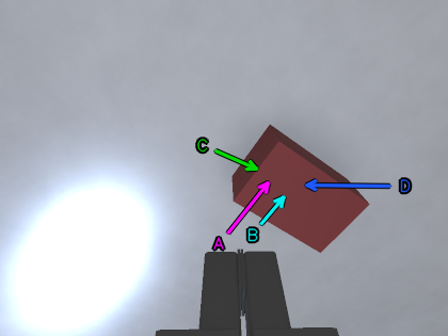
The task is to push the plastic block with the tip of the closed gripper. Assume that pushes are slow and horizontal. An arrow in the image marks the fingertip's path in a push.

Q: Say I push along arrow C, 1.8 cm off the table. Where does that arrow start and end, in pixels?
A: From [216, 151] to [256, 168]

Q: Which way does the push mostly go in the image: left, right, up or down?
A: right

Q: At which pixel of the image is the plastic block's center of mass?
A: [295, 189]

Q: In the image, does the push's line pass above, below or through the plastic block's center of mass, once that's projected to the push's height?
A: Through it

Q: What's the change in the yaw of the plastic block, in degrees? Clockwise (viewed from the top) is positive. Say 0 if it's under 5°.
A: 0
